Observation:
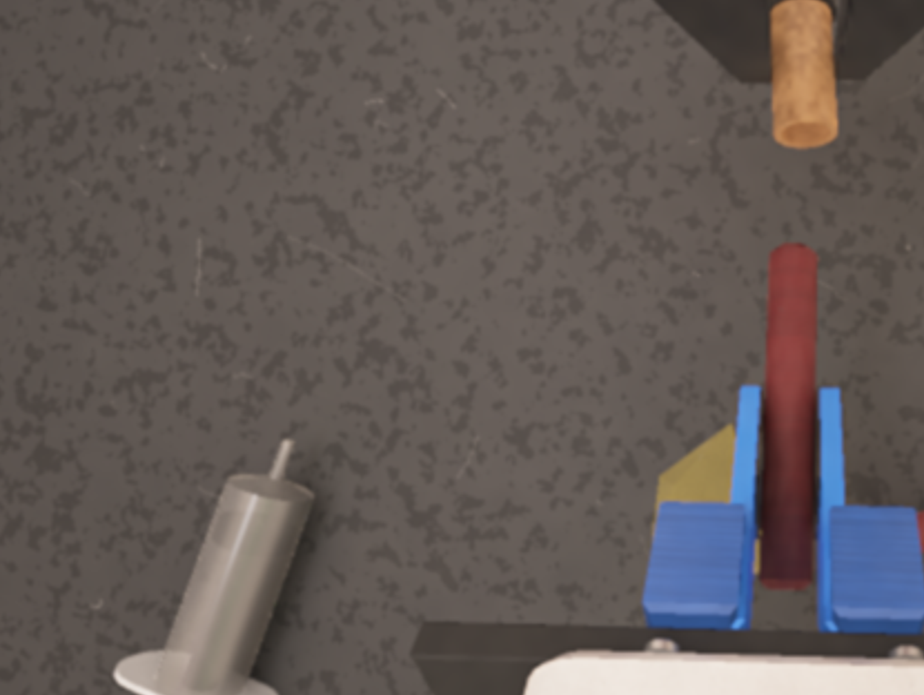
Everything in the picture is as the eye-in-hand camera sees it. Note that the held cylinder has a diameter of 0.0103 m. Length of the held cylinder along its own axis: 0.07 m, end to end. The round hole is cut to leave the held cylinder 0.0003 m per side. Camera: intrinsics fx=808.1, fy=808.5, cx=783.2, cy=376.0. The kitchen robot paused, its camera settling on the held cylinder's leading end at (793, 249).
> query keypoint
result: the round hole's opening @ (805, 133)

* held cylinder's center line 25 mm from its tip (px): (790, 362)

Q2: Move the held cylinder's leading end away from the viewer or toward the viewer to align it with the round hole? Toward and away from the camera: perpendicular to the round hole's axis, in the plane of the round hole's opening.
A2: away

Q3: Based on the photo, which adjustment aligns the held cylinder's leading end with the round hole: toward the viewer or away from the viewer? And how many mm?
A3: 2.6 mm away

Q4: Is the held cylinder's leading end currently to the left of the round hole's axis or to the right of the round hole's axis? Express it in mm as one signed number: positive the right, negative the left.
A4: -3.7

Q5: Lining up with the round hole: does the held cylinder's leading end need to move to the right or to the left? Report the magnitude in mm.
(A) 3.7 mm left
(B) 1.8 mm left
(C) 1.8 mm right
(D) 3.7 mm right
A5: D
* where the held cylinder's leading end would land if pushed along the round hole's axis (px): (788, 129)

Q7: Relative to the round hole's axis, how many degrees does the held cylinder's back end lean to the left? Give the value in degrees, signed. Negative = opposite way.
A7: 3.4

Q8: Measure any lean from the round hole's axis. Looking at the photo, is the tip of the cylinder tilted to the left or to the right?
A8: To the right.

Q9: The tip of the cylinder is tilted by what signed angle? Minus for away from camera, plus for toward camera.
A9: -6.7°
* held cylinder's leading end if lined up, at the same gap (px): (811, 252)
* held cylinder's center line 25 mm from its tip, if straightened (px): (798, 365)
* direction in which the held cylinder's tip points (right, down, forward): [0.02, -0.96, 0.28]
